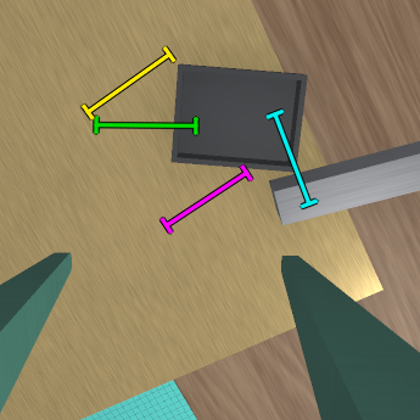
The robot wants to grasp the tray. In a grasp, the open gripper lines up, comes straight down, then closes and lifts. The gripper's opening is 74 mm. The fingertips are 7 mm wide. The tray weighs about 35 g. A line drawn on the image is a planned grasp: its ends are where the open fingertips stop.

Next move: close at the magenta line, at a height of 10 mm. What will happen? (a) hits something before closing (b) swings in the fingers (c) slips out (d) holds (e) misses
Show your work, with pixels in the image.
Open fingertips: [166, 225] and [246, 172]
Way in: a finger hits the tray at [250, 168].
Answer: a
